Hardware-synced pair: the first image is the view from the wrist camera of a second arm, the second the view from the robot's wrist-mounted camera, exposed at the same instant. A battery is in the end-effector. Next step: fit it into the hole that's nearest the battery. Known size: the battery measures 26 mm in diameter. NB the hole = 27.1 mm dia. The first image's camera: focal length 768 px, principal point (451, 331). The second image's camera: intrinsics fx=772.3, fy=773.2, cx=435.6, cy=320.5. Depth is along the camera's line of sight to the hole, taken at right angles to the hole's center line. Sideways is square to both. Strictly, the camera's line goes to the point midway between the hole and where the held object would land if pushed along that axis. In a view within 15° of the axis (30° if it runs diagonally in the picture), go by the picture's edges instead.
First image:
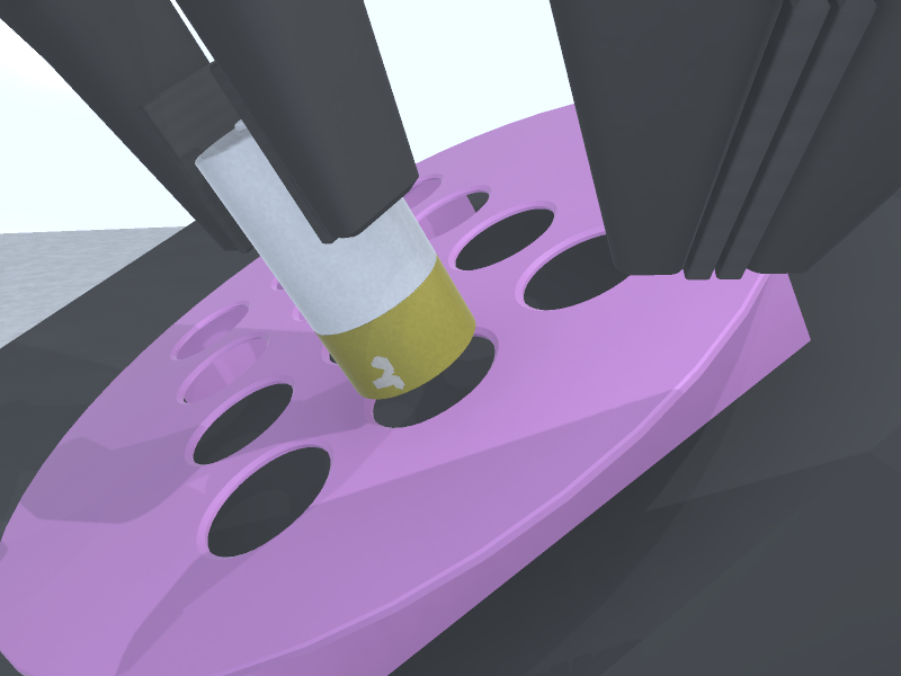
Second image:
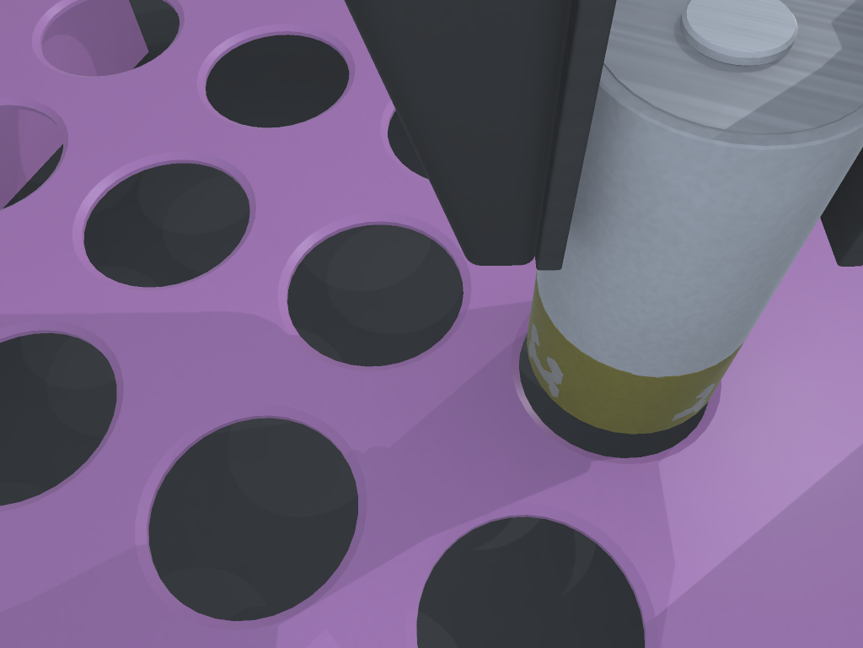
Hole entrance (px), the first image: (429, 374)
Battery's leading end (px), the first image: (415, 353)
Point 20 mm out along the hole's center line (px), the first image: (376, 292)
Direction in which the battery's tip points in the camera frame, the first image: [0.47, 0.77, 0.43]
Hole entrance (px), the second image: (615, 366)
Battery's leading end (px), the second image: (622, 347)
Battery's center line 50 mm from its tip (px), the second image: (735, 31)
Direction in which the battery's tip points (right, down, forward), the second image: [0.02, 0.54, 0.84]
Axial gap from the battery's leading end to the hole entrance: 5.4 mm
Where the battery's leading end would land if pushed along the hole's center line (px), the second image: (615, 367)
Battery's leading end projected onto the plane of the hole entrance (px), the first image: (429, 375)
